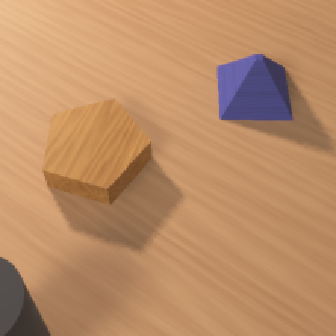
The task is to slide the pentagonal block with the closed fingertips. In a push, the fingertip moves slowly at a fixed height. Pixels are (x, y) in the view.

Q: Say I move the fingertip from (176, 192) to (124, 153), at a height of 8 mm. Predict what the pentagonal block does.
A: It slides, and turns counterclockwise by about 15° (seen from above).
